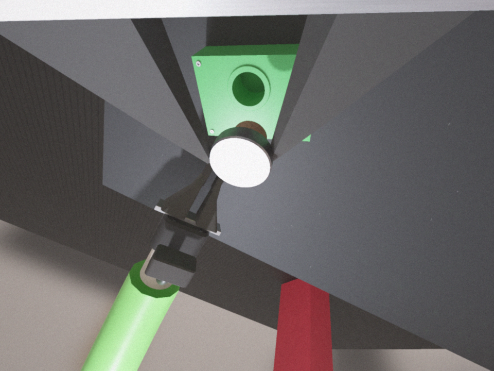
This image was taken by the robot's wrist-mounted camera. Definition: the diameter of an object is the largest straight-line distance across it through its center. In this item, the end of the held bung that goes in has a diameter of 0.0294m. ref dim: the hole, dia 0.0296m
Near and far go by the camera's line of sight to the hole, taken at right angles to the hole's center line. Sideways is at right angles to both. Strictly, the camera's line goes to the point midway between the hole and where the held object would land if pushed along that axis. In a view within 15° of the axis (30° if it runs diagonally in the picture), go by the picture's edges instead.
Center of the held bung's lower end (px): (249, 136)
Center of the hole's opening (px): (248, 90)
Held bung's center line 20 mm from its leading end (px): (243, 152)
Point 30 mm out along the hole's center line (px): (240, 104)
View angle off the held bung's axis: 33.8°
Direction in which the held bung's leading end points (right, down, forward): [0.21, -0.69, 0.69]
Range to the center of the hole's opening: 20.4 cm
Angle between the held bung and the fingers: 57.6°
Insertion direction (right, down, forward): [0.21, -0.69, 0.69]
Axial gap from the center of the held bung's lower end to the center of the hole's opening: 52.3 mm
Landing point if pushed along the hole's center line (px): (261, 106)
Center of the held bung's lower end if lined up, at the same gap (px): (233, 118)
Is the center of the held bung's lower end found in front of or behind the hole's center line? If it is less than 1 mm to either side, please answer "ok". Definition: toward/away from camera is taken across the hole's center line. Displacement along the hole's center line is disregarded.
Behind
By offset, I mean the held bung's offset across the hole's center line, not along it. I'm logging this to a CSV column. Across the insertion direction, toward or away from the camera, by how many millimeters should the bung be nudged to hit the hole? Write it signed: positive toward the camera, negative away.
7.7
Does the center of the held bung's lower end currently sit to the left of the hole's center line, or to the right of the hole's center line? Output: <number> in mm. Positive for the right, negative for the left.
16.4
